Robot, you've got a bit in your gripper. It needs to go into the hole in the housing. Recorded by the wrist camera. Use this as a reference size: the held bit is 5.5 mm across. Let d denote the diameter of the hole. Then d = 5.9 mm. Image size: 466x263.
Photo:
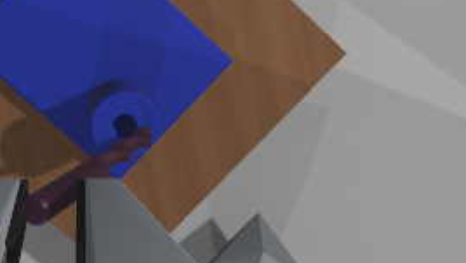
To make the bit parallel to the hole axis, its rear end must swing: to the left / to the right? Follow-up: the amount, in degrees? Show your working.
Leading end at [147, 136]
50 mm back along its center line: [56, 196]
If it were straight, that would be at [173, 209]
The difference has a component of 115.6 px to the left
At about 5.58 px/mm, that's 115.6 / 5.58 = 20.7 mm
Its rear end leans asin(20.7 / 50) = 24° that way, so its leading end points to the right
=> 24° right
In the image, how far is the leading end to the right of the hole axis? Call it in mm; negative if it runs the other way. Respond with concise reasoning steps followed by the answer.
Leading end at [147, 136], hole at [124, 126]
Gap along the axis ≈ 1.9 mm
Pushed straight in, it lands at [146, 134]
Its miss has a component of 22.2 px to the right
Scale that way ≈ 4.04 px/mm
Offset = 22.2 / 4.04 = 5.5 mm
=> 5.5
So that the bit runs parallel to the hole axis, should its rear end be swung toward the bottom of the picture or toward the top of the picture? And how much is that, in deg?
1° down
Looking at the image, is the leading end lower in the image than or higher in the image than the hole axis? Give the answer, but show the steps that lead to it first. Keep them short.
Leading end at [147, 136], hole at [124, 126]
Gap along the axis ≈ 1.9 mm
Pushed straight in, it lands at [146, 134]
Its miss has a component of 8.3 px toward the bottom of the picture
Scale that way ≈ 3.94 px/mm
Offset = 8.3 / 3.94 = 2.1 mm
=> Lower
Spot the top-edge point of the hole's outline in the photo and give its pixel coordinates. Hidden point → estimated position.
[124, 114]
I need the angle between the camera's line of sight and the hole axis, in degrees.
14
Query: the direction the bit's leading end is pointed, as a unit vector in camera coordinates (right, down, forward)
[0.41, -0.14, 0.90]
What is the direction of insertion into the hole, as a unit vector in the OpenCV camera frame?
[0.00, -0.17, 0.99]
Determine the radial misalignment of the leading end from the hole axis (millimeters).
5.9
